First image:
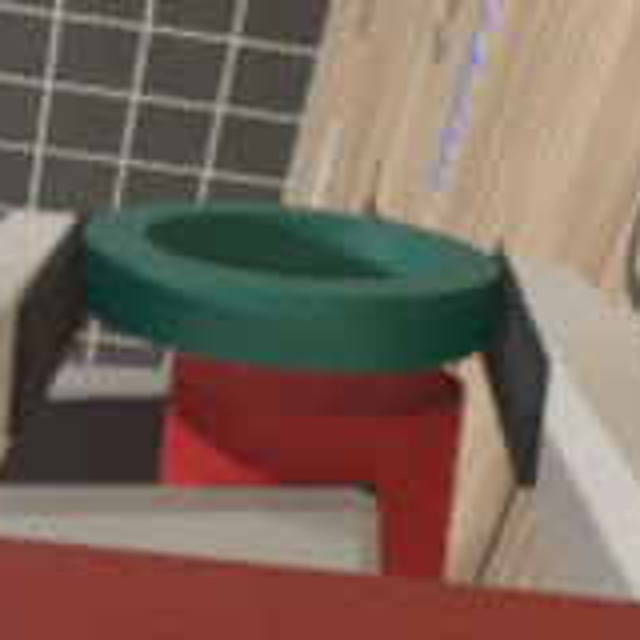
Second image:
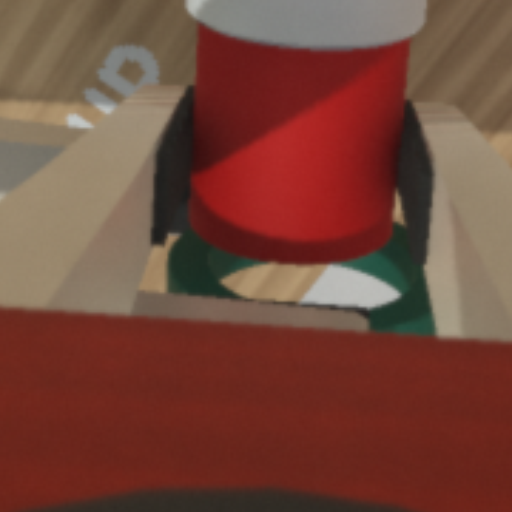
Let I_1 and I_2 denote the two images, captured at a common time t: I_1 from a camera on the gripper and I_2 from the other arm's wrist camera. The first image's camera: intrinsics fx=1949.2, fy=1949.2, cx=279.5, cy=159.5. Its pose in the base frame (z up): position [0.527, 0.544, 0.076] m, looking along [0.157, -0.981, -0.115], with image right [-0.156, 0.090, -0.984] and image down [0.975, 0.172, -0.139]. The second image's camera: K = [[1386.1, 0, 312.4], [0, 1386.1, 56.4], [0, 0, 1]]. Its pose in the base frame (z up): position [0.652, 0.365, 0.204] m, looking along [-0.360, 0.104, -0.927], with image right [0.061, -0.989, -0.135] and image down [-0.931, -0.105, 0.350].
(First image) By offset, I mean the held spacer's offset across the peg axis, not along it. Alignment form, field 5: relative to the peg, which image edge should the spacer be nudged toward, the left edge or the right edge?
Right edge
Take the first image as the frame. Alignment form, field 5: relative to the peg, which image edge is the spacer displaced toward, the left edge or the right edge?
Left edge
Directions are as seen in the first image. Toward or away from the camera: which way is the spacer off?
Away from the camera
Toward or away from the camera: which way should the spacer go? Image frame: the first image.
Toward the camera
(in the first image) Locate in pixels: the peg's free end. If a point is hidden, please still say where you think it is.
(319,372)
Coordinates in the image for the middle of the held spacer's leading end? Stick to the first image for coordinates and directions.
(285,315)
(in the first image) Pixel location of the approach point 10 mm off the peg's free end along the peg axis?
(330,259)
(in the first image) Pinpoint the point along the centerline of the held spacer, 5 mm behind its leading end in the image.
(290,259)
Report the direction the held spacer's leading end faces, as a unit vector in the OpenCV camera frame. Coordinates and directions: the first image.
[-0.10, 0.98, 0.16]
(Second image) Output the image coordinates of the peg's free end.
(291,219)
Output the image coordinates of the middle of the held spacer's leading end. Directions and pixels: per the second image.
(312,262)
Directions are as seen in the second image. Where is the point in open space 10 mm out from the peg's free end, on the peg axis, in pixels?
(286,291)
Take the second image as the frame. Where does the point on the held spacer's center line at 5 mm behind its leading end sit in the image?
(309,298)
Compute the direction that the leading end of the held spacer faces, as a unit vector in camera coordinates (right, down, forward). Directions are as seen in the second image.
[0.07, -0.95, -0.30]
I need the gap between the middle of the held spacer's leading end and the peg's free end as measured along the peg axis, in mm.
4
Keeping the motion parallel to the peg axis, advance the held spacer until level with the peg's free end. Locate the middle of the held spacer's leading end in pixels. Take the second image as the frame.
(314,232)
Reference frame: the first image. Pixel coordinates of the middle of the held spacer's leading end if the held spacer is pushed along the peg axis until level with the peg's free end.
(280,359)
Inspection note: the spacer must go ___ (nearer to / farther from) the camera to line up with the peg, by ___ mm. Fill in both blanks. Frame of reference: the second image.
Farther from, 3 mm
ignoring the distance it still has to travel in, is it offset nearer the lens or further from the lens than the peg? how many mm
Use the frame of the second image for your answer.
nearer the lens, 3 mm
